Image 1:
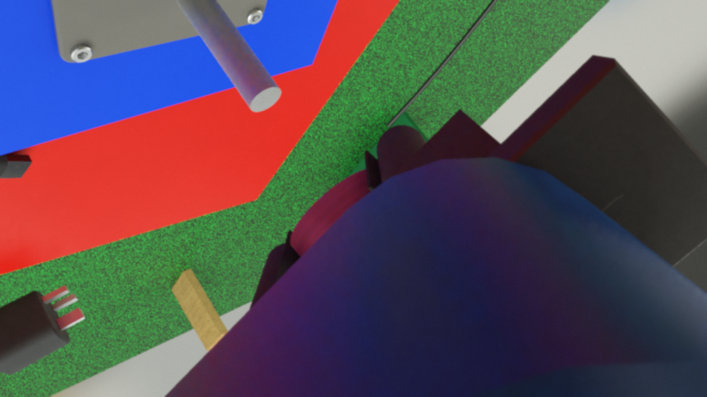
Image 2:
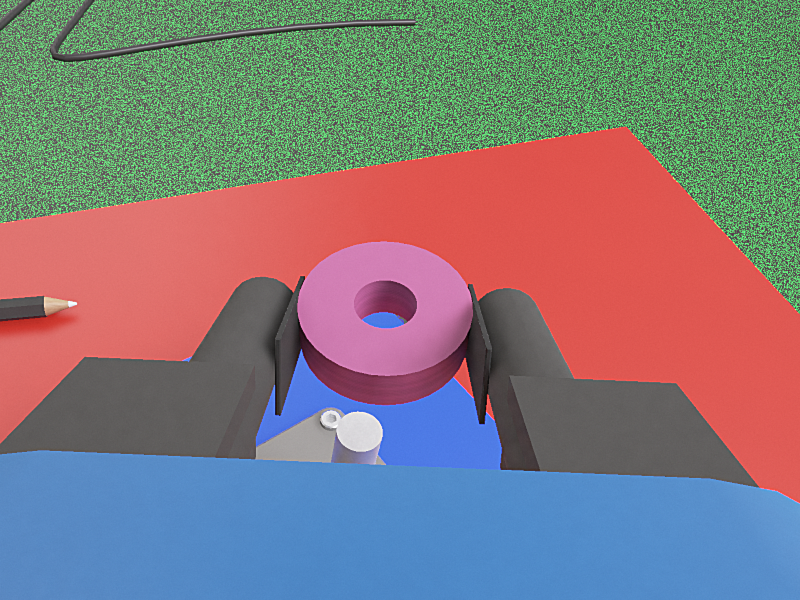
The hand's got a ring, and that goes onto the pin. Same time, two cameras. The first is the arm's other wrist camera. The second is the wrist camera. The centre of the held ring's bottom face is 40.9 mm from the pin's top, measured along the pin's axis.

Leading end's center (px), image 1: (336, 208)
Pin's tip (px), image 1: (265, 99)
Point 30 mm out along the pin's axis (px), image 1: (320, 178)
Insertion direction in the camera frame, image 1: [-0.56, -0.79, 0.25]
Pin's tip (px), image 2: (359, 431)
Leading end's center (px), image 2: (384, 335)
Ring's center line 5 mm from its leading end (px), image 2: (384, 318)
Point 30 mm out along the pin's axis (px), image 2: (376, 352)
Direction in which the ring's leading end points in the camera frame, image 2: [-0.04, 0.65, 0.76]
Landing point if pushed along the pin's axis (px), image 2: (359, 447)
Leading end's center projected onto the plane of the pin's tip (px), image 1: (258, 96)
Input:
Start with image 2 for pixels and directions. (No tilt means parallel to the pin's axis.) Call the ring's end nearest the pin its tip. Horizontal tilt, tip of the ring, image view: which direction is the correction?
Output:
Left
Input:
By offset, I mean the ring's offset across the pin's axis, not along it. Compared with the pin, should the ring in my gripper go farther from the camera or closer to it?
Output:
It should go farther from the camera.
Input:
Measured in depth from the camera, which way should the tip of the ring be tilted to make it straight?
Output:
Toward the camera
